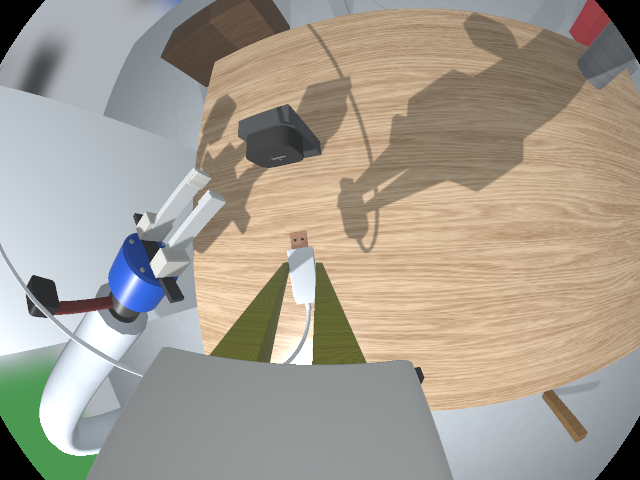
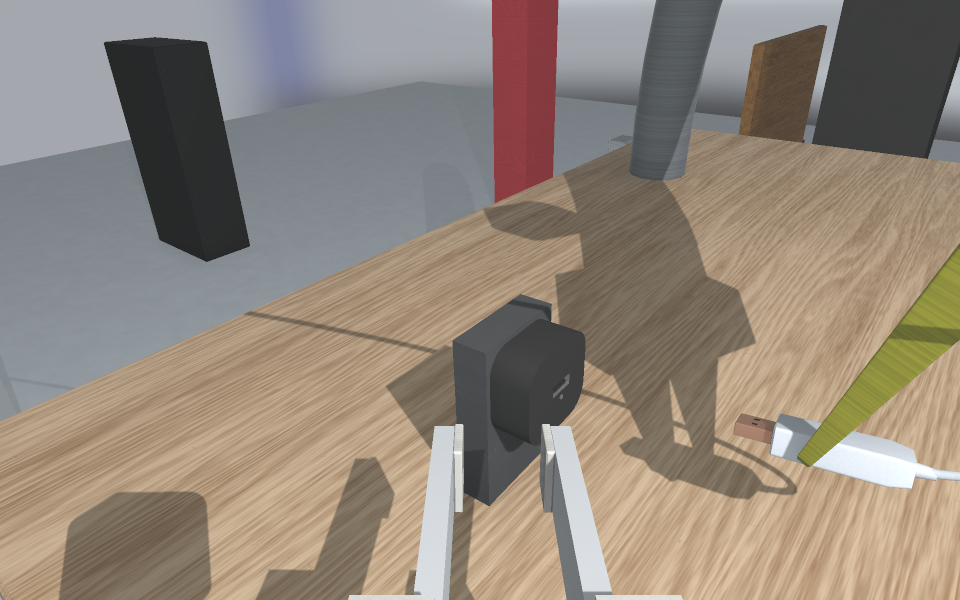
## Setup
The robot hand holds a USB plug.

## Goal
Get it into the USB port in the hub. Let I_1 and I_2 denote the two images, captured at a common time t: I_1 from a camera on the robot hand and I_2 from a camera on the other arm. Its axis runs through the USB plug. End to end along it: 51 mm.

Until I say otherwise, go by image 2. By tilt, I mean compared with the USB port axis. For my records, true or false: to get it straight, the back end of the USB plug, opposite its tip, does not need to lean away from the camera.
True
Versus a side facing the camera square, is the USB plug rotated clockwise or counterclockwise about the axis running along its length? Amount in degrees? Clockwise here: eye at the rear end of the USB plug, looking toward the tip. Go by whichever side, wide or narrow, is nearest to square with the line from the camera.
18° counterclockwise
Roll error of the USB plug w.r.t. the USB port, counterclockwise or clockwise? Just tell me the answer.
Clockwise
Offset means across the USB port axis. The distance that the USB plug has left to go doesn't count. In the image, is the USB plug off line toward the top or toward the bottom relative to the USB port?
Toward the top
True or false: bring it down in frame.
True
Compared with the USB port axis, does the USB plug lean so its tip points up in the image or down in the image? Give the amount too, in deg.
6° down
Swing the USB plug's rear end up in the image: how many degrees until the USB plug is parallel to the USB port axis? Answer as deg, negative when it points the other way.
-6
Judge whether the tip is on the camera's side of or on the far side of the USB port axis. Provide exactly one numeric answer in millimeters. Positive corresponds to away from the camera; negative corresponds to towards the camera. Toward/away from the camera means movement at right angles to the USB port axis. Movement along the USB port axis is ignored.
11.0
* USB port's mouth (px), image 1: (277, 157)
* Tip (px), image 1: (298, 232)
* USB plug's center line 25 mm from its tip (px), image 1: (302, 266)
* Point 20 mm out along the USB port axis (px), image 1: (278, 180)
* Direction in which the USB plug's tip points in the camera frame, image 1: [-0.14, -0.98, 0.11]
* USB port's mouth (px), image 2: (561, 385)
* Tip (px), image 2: (737, 423)
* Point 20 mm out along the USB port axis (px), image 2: (608, 404)
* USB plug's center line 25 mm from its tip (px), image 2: (817, 444)
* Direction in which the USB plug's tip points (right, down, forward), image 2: [-0.85, -0.18, 0.50]
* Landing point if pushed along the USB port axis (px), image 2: (580, 366)
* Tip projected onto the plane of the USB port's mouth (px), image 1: (293, 153)
